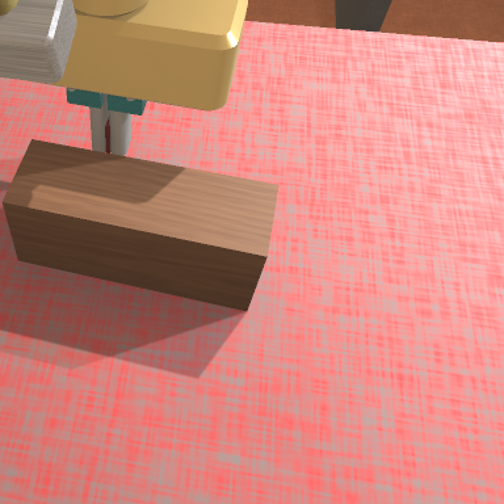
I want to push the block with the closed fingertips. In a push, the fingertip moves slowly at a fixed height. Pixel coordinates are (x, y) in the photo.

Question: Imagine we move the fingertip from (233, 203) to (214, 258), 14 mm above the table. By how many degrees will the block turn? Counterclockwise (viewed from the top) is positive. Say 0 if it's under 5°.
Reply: -26
